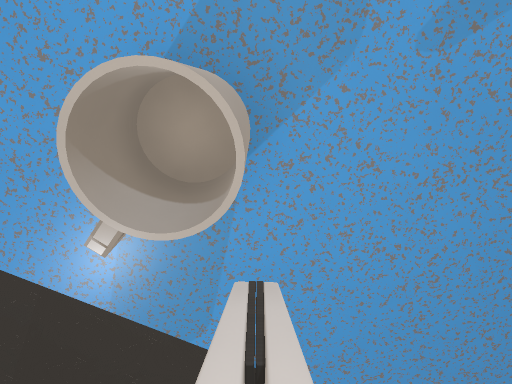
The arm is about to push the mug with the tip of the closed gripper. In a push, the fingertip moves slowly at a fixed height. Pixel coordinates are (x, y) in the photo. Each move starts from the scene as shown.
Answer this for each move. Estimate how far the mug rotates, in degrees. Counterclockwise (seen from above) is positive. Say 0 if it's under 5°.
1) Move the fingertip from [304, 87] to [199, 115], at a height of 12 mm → 10
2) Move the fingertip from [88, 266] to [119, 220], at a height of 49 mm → 0
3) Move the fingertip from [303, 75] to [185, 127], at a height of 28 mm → 8
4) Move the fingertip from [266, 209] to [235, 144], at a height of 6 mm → 28
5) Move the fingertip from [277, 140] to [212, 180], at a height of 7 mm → -29
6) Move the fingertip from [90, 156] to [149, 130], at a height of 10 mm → -19
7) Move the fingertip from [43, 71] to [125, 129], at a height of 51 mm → 0
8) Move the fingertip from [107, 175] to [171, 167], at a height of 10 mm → 15
